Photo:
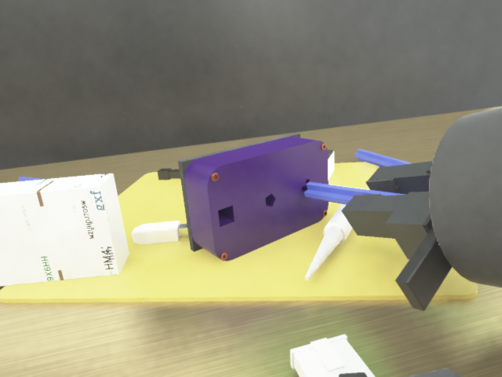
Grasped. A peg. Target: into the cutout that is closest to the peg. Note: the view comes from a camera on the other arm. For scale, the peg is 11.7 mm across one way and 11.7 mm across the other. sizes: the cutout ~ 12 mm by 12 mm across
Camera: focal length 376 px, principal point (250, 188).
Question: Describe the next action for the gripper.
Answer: Swing the peg's back end 5.3 degrees down in the image and 3.2 degrees away from the camera, pivoting on its tip. Roll it 16.2 degrees clockwise, as seen from its back end. Move the peg 1.6 mm up in the image and 0.7 mm towards the camera. Then push it straight in.
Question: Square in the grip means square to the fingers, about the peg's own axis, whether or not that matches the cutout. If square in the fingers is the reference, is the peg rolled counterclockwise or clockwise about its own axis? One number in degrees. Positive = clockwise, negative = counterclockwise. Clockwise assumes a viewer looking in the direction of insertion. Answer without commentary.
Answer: 8.6
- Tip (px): (310, 190)
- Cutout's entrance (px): (307, 187)
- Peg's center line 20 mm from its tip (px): (331, 193)
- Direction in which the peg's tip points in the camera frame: [-0.59, -0.11, 0.80]
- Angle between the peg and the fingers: 11.5 degrees
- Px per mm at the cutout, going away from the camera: 0.9
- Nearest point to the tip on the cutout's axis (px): (310, 187)
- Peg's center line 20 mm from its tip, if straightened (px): (332, 196)
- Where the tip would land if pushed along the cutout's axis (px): (307, 189)
